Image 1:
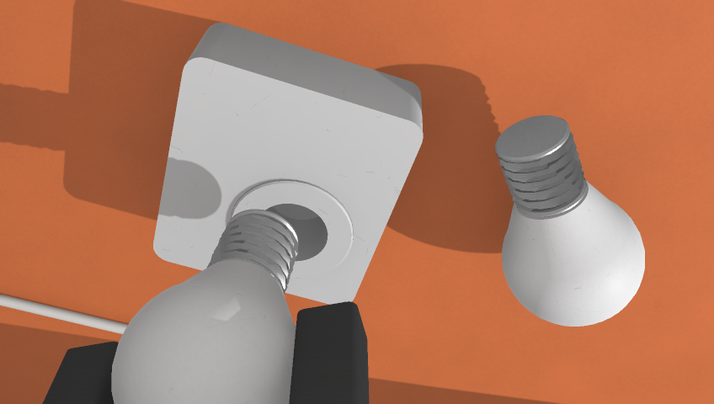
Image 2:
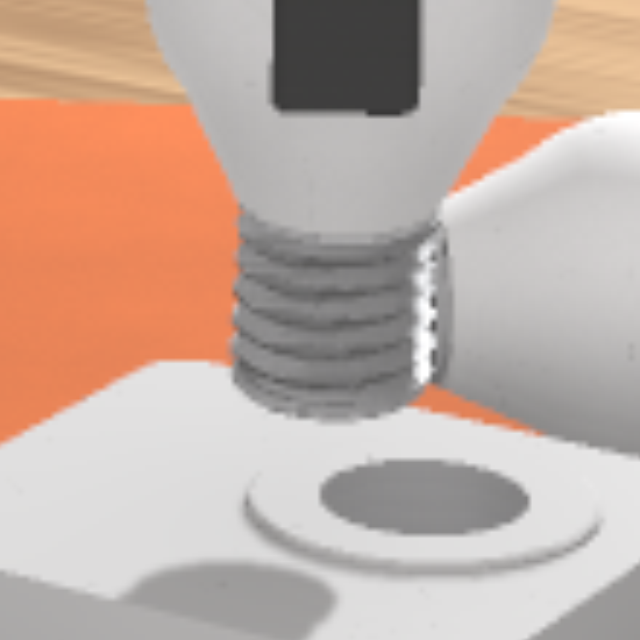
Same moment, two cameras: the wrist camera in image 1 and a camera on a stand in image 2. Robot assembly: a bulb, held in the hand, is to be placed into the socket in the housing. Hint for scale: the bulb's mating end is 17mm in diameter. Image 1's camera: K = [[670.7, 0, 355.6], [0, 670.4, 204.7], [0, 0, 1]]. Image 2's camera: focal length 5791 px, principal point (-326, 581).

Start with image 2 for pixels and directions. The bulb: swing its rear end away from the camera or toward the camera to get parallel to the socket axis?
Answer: away
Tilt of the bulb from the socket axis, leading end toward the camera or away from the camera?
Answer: away
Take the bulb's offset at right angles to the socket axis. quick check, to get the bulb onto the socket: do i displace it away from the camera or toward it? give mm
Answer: away from the camera, 2.8 mm
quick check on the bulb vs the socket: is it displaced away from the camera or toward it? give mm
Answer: toward the camera, 2.8 mm
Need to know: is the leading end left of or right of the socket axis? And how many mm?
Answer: left, 8.3 mm
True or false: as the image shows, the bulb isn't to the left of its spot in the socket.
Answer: False
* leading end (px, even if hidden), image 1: (262, 236)
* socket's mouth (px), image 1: (291, 233)
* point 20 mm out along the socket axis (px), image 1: (278, 290)
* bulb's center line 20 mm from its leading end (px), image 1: (238, 302)
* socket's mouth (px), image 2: (423, 497)
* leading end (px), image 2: (329, 381)
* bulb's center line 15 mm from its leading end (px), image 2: (337, 216)
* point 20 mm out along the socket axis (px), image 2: (433, 273)
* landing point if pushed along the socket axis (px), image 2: (324, 505)
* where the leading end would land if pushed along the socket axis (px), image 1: (270, 207)
